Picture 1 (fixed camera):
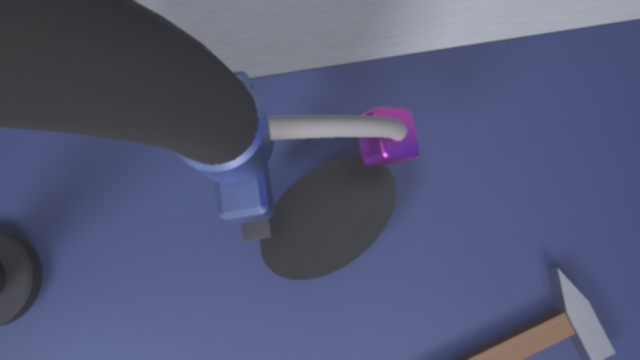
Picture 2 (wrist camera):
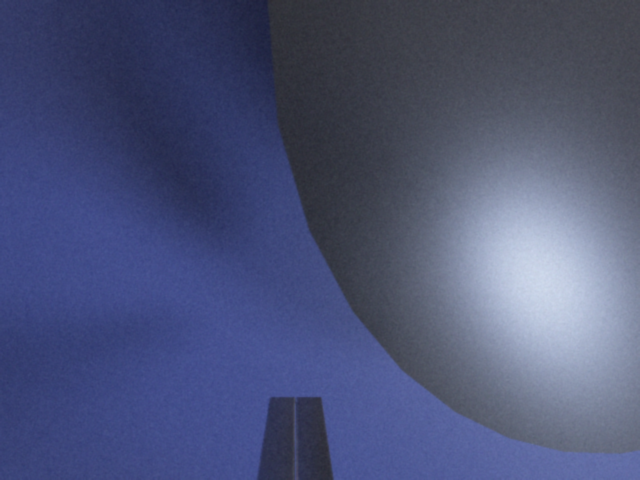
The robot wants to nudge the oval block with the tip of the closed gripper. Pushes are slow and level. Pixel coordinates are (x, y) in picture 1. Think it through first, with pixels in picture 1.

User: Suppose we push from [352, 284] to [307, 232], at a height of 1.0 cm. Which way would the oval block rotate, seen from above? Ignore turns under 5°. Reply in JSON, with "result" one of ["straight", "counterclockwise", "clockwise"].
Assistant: Center of mass: [328, 218]
Looking along the push, its line passes 2.4 cm left of the center of mass.
Pushing on the left turns it clockwise.
Answer: {"result": "clockwise"}
